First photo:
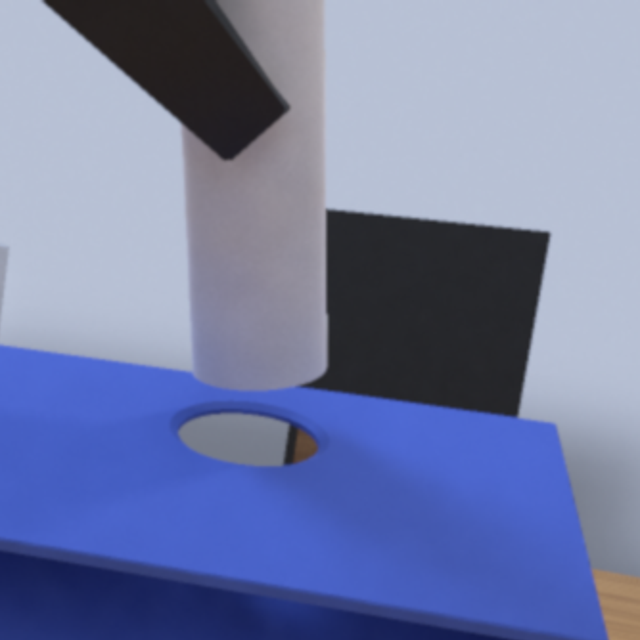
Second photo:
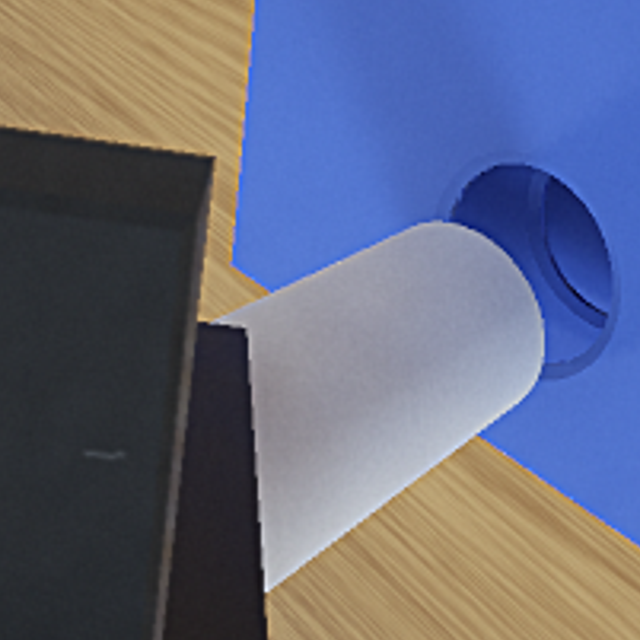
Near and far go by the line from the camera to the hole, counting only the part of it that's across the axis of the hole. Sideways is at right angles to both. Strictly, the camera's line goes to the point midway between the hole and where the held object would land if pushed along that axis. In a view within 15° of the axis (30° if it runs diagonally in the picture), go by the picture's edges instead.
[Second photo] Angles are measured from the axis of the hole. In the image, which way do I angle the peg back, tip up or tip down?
Tip down
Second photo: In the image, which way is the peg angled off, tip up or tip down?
Tip up
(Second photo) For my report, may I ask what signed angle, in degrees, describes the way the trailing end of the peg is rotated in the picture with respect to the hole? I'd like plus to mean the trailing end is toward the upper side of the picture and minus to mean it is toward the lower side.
-6°
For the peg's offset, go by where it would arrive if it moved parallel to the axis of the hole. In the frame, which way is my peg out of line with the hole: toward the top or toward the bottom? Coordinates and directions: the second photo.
bottom
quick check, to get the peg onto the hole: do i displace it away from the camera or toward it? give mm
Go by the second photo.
toward the camera, 3.3 mm
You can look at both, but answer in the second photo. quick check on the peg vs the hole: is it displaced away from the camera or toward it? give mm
away from the camera, 3.3 mm
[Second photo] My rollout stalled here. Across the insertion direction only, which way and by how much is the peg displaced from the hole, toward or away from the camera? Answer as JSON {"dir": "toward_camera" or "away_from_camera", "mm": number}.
{"dir": "away_from_camera", "mm": 3.3}
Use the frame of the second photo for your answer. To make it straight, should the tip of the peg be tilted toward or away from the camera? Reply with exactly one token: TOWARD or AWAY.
TOWARD
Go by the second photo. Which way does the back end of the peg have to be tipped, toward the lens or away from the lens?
Away from the lens
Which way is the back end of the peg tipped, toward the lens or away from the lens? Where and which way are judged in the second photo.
Toward the lens
